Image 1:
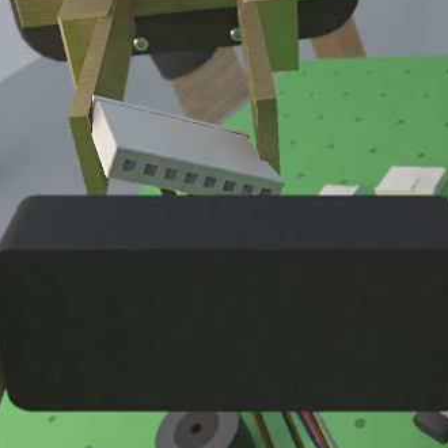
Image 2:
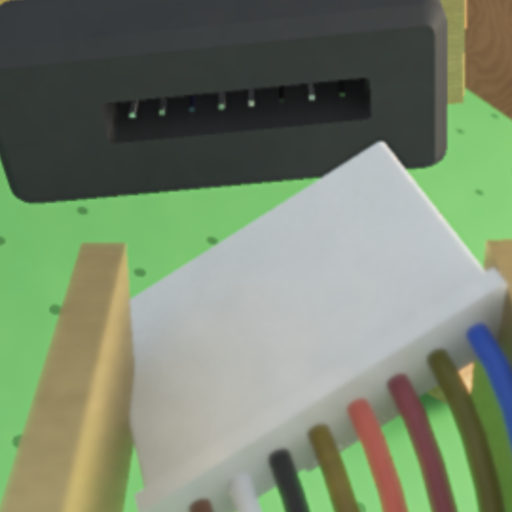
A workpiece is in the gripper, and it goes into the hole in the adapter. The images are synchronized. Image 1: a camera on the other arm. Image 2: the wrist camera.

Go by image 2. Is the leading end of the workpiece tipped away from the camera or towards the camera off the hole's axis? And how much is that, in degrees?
3 deg away
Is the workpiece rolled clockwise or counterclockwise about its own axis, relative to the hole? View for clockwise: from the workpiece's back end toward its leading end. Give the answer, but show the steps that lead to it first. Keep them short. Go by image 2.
Across its leading end, its midline runs from (118, 331) to (392, 158)
Matched to the hole, that would run from (95, 292) to (403, 200)
So it's rolled about 21° counterclockwise
Answer: counterclockwise
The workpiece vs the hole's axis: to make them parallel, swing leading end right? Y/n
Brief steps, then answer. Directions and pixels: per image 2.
Leading end at (254, 245)
20 mm back along its center line: (317, 376)
If it were straight, that would be at (257, 392)
The difference has a component of 60.8 px right
At about 10.59 px/mm, that's 60.8 / 10.59 = 5.7 mm
Its back end leans asin(5.7 / 20) = 17° that way, so its leading end points left
Answer: yes
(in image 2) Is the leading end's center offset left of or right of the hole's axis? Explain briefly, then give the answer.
Leading end at (254, 245), hole at (236, 111)
Gap along the axis ≈ 26.6 mm
Pushed straight in, it lands at (253, 110)
Its miss has a component of 16.6 px right
Scale that way ≈ 7.27 px/mm
Offset = 16.6 / 7.27 = 2.3 mm
Answer: right
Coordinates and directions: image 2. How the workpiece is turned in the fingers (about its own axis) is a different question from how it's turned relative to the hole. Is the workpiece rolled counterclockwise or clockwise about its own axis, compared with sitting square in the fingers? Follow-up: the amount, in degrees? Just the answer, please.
27 deg counterclockwise
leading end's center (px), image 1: (200, 180)
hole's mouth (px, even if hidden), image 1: (214, 259)
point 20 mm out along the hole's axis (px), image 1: (212, 196)
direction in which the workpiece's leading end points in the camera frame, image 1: [0.29, 0.39, -0.87]
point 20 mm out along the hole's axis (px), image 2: (235, 207)
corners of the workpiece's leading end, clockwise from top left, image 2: (102, 315), (381, 138), (402, 177), (133, 347)
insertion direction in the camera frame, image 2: [0.00, -0.54, 0.84]
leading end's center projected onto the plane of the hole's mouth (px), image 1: (199, 260)
